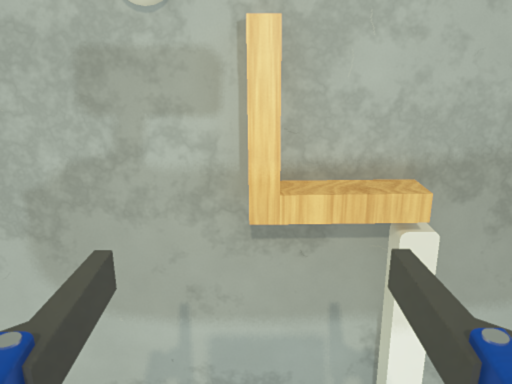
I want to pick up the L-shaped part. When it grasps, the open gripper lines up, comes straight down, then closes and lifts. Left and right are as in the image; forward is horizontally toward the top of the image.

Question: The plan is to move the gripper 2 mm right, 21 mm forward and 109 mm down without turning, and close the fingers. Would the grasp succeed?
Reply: Yes.

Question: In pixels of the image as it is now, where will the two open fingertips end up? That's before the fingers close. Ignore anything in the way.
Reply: (178, 130) and (332, 130)

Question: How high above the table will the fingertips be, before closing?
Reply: 11 mm

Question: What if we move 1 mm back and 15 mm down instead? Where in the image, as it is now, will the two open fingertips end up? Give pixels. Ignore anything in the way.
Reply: (128, 250) and (375, 248)
